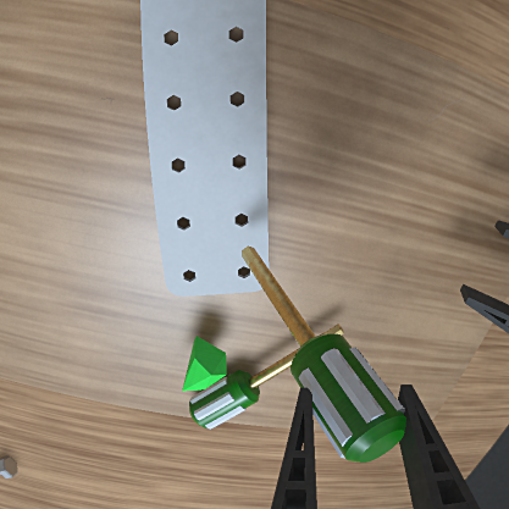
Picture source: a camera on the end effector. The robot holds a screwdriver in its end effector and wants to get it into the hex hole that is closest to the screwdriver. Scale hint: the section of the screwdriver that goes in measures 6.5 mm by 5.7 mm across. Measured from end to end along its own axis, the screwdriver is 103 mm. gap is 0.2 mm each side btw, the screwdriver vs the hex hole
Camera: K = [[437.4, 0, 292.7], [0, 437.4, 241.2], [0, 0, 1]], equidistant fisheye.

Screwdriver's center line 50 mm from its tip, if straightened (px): [256, 317]
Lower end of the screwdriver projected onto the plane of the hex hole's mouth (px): [245, 235]
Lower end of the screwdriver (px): [247, 251]
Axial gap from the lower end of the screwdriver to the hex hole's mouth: 17 mm

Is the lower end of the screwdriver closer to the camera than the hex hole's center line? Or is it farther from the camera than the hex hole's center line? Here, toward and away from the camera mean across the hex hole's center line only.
Farther

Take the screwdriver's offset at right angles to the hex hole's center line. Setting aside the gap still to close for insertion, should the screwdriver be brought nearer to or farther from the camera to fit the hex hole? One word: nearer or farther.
nearer
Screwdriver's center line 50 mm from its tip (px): [299, 329]
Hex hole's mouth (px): [241, 220]

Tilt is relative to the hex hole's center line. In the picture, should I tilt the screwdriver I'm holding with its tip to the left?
No

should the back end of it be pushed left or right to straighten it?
left
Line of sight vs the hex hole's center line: 23 degrees

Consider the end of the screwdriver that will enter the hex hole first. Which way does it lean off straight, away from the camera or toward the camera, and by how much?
Toward the camera, 12°

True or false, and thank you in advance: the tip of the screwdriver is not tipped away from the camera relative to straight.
True
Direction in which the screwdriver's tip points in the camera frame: [-0.45, -0.54, 0.71]
